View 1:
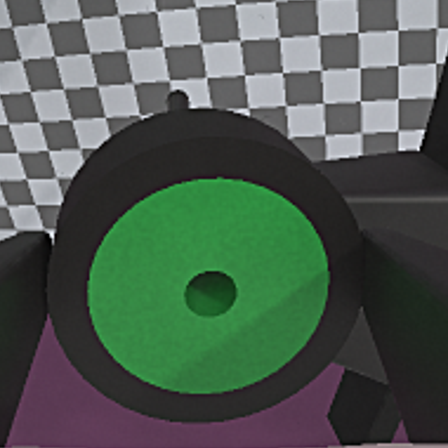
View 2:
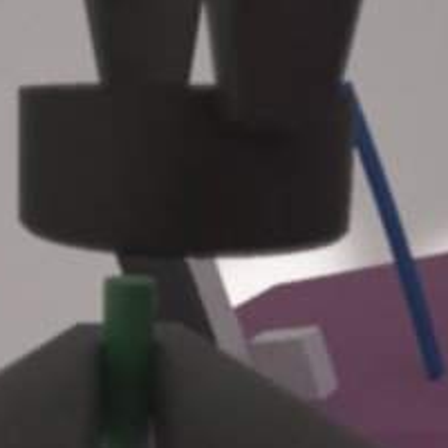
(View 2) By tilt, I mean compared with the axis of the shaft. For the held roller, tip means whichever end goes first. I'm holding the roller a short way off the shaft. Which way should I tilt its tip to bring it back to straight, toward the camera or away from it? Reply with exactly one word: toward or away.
toward
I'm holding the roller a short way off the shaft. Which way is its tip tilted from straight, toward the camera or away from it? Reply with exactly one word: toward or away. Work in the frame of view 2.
away
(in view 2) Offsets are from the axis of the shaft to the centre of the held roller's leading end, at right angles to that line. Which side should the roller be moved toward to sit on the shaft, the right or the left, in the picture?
left
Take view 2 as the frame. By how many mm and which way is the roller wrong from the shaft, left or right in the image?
6.3 mm right
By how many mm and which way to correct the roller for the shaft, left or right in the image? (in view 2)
6.3 mm left
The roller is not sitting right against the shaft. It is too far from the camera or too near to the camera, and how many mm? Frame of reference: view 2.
Too far from the camera, by 2.5 mm.
